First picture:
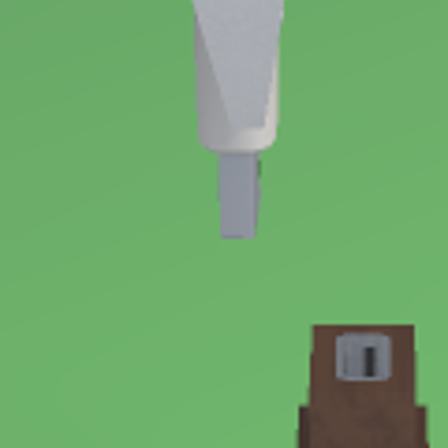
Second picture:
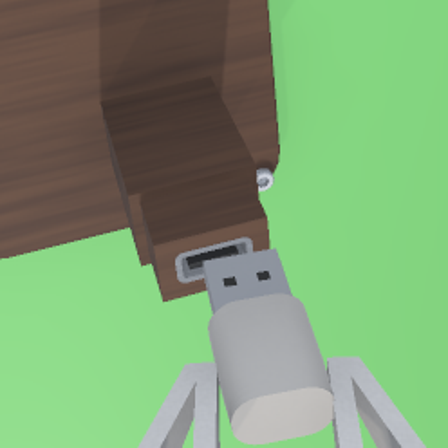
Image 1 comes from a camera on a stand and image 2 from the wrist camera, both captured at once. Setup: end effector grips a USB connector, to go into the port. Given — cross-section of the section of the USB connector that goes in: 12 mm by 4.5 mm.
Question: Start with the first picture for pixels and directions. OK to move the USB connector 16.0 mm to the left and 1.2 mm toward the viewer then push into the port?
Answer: No. That move goes the wrong way. Swing the USB connector's tail end 5° away from the viewer, pivoting on its leading end. Move the USB connector 16.0 mm to the right and 1.2 mm toward the viewer. Then slide it straight in.
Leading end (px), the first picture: [240, 218]
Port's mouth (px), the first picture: [362, 357]
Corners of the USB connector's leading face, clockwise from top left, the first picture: [226, 198], [260, 198], [255, 239], [220, 239]
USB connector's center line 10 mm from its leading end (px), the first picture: [238, 146]
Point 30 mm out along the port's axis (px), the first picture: [364, 138]
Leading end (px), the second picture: [240, 264]
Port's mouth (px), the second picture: [214, 260]
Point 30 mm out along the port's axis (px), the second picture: [264, 386]
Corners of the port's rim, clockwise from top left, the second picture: [180, 258], [245, 241], [248, 261], [183, 278]
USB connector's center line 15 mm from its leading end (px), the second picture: [260, 335]
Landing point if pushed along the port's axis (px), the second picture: [209, 191]
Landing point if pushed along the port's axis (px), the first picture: [244, 355]
